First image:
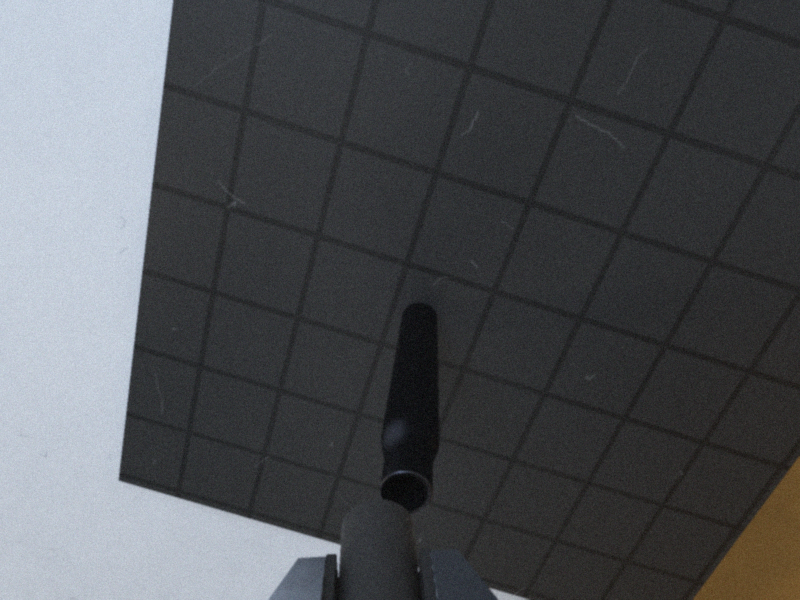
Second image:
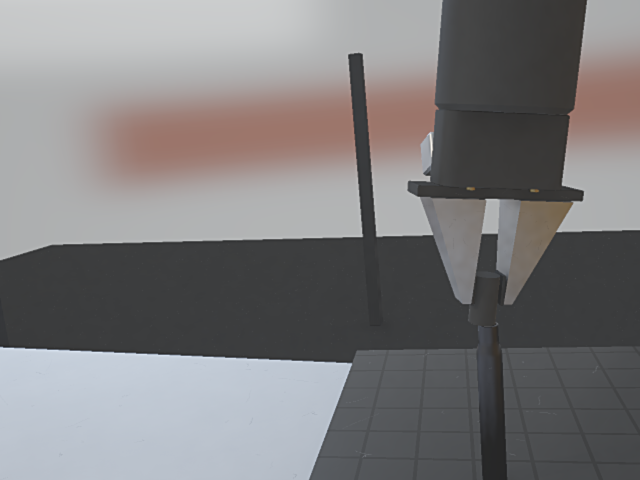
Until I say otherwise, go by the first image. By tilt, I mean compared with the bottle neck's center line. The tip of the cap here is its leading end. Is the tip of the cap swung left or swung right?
It's swung left.
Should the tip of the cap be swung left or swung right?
It should be swung right.
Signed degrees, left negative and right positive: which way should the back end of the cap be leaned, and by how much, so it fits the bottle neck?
-7.7°
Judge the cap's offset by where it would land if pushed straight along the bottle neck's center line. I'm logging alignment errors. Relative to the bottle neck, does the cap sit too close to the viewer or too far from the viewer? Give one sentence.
It sits too far from the viewer.
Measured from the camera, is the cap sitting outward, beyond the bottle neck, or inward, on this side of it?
Outward
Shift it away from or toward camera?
Toward
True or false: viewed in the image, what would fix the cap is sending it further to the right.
True
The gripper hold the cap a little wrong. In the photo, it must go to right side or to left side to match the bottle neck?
Right side
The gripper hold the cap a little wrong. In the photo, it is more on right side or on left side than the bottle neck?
Left side
